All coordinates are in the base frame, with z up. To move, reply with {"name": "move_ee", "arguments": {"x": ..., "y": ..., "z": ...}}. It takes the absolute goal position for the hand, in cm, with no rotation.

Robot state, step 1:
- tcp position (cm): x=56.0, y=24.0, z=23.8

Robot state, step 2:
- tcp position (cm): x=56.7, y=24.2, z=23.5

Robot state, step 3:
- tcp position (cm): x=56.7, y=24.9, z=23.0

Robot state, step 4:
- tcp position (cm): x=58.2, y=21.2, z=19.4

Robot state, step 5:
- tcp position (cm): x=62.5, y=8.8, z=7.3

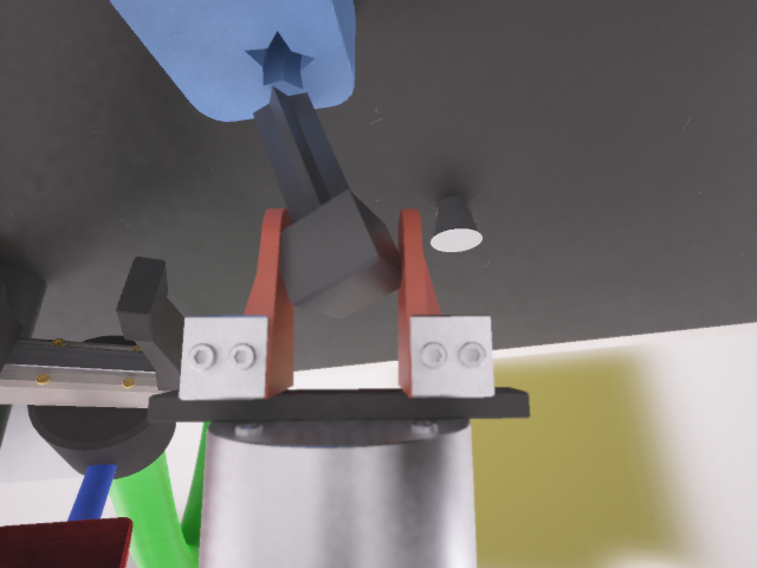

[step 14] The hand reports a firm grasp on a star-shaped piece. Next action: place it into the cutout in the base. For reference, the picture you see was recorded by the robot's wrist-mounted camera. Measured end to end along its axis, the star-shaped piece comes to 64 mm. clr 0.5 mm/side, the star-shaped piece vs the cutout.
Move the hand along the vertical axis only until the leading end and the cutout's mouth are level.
{"name": "move_ee", "arguments": {"x": 62.5, "y": 8.8, "z": 6.7}}
